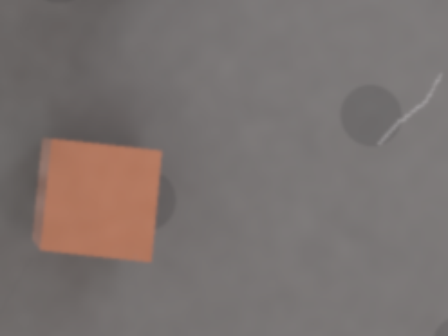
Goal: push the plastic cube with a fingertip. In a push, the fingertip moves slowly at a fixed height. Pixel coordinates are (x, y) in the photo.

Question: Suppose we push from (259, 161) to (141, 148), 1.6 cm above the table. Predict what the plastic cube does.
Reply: It slides, and turns counterclockwise by about 30° (seen from above).
